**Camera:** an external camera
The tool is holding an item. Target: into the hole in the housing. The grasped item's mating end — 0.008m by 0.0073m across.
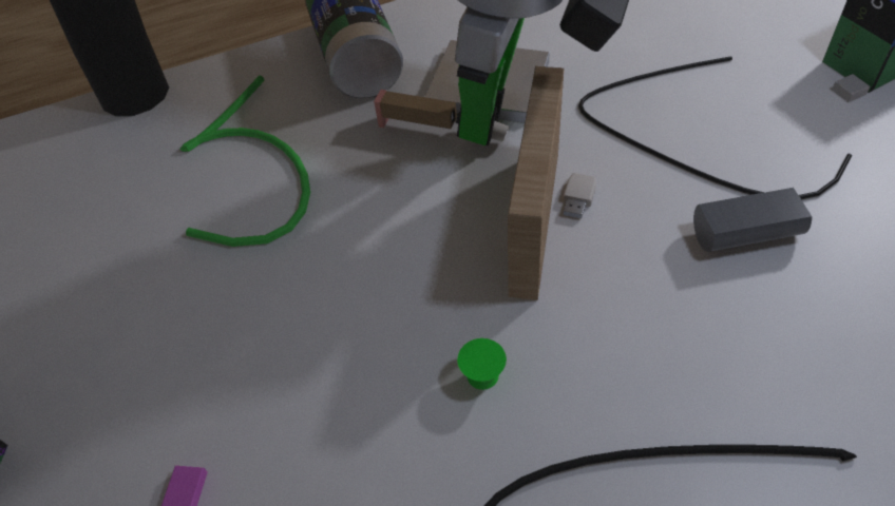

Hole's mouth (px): (453, 115)
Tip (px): (457, 116)
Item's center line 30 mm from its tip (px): (498, 131)
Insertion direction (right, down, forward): [-0.95, -0.21, 0.24]
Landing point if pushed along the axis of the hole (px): (452, 116)
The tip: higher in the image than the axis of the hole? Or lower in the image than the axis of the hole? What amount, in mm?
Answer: 0 mm
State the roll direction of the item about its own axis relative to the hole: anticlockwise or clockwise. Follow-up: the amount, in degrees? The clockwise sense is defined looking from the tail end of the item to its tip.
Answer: Unclear from this view: somewhere between 36° clockwise and 6° anticlockwise. A closer look or another angle would help.
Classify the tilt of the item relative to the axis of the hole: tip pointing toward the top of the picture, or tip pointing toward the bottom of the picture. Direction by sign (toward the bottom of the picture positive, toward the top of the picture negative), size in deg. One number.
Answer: -10
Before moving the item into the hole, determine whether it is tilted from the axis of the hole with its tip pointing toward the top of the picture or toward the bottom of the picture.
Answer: Up
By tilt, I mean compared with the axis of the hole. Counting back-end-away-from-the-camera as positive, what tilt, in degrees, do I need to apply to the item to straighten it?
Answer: -10 degrees
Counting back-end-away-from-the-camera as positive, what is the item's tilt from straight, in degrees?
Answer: 10 degrees
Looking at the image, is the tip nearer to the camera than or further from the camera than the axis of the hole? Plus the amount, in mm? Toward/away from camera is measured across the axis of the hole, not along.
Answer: Hard to tell from this view: probably between 5 mm nearer and 7 mm further. I'd look again from closer, or from another side.
